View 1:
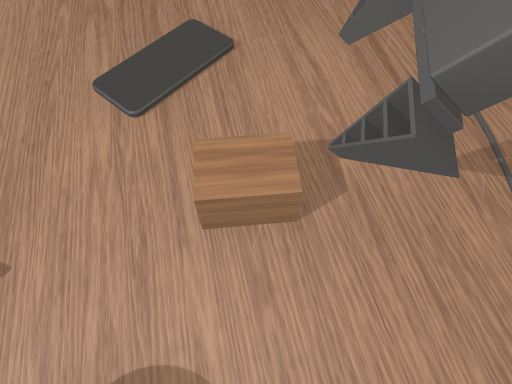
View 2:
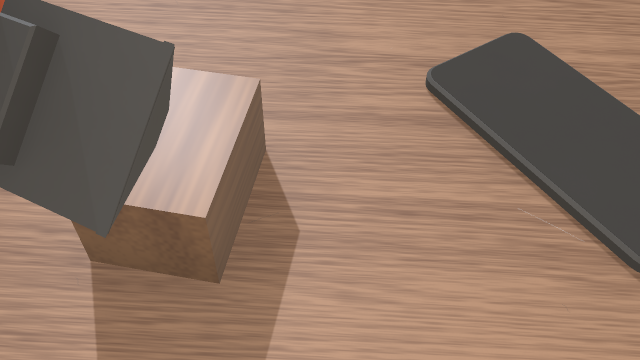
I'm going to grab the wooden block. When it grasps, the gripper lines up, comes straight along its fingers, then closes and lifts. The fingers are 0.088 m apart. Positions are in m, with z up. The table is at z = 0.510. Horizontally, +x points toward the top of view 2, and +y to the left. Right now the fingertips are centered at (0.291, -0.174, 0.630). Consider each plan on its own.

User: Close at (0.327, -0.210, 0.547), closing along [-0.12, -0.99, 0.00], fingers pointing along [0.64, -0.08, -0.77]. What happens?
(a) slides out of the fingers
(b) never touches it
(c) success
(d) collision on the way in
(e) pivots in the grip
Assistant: d

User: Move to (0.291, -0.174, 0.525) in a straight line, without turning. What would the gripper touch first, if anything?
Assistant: Nothing

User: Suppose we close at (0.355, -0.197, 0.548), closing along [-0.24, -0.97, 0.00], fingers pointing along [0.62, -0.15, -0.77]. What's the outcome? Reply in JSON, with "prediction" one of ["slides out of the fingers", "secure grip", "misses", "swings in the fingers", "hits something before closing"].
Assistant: {"prediction": "secure grip"}

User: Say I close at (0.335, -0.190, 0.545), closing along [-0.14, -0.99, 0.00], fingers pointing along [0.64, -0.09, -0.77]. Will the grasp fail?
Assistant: No.

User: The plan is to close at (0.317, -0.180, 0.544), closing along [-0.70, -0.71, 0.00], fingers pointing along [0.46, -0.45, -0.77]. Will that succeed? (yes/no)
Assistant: no

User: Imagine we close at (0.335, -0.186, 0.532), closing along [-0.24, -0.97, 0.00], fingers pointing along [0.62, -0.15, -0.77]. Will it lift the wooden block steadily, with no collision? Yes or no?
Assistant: Yes
